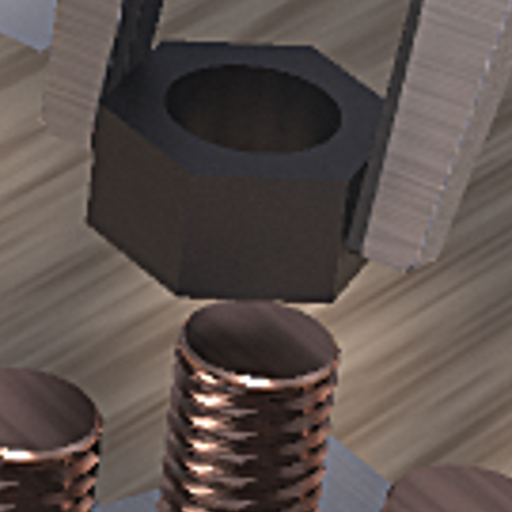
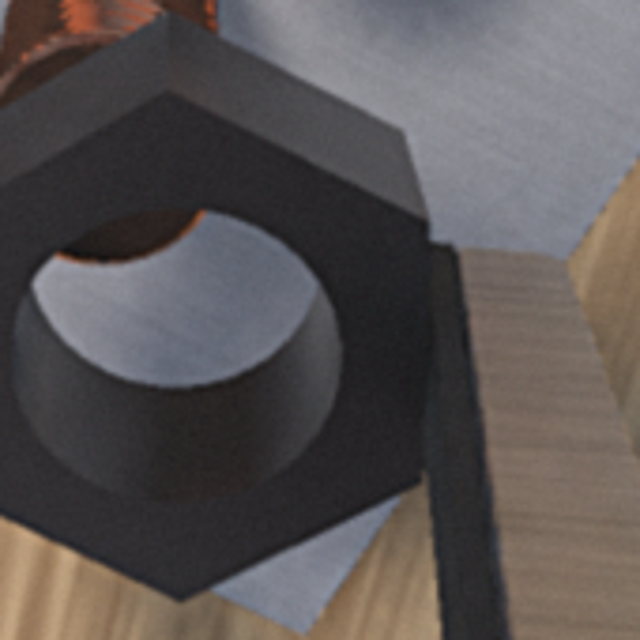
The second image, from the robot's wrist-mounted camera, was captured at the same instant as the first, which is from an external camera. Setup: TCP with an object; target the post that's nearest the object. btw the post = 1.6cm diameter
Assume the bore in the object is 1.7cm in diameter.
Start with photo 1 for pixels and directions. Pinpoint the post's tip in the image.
(259, 339)
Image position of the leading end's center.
(238, 232)
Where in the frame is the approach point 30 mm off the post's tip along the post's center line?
(293, 65)
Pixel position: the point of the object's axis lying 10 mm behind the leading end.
(249, 141)
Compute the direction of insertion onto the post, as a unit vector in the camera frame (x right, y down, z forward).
[-0.07, 0.92, 0.40]
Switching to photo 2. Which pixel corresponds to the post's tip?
(100, 155)
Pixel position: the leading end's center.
(174, 255)
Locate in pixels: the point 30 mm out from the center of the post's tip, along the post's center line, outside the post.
(78, 377)
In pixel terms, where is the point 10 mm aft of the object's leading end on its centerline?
(174, 330)
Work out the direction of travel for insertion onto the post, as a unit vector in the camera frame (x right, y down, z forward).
[0.10, -0.40, 0.91]
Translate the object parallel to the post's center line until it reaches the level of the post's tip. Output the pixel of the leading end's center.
(174, 197)
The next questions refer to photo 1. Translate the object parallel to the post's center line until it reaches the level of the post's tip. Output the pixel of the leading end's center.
(228, 311)
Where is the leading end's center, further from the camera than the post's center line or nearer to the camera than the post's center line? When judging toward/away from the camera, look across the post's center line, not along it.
further
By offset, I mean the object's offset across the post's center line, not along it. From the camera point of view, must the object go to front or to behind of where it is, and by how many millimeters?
To front, 4.3 mm
